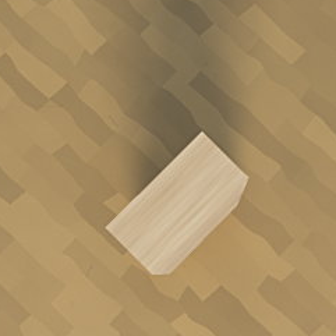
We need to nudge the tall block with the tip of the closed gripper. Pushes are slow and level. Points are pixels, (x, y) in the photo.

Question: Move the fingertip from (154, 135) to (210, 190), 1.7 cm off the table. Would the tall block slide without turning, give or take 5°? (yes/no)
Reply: no
